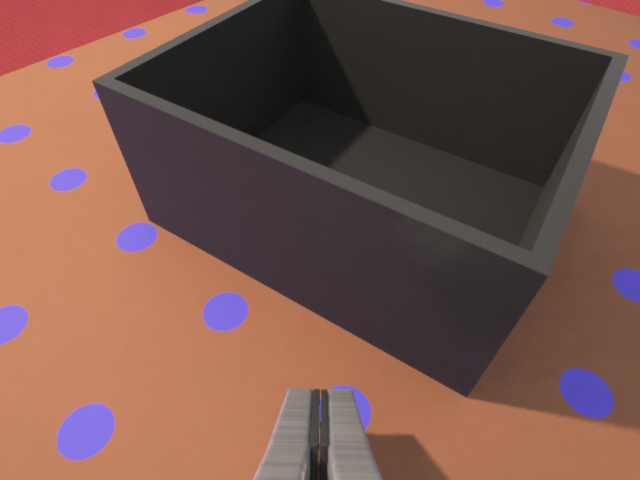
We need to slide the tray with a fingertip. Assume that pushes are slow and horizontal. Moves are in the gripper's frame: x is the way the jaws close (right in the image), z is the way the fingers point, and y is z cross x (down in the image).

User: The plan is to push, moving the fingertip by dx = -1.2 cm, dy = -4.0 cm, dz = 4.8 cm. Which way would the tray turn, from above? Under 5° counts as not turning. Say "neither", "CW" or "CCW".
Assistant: CW

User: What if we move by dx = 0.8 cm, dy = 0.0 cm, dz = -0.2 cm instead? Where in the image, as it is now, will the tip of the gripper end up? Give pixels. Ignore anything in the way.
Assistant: (356, 433)

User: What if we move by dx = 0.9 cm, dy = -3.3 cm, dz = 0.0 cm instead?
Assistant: (363, 290)
